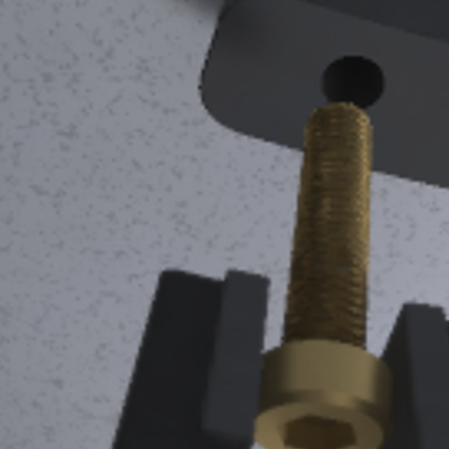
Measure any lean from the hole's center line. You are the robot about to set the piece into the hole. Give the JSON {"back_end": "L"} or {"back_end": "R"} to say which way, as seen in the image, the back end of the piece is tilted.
{"back_end": "L"}

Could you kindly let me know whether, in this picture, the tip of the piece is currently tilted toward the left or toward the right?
The tip is tilted toward the right.

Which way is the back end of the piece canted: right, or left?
It's canted left.

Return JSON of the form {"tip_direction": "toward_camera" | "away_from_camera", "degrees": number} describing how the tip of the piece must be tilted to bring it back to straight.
{"tip_direction": "away_from_camera", "degrees": 9}

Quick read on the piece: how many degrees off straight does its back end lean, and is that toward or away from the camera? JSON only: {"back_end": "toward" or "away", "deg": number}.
{"back_end": "away", "deg": 9}

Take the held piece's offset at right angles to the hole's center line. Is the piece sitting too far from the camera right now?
Yes

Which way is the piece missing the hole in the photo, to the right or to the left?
It's missing it to the left.

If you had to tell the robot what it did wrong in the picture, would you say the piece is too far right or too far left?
I'd say it's too far left.

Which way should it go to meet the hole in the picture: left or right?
Right
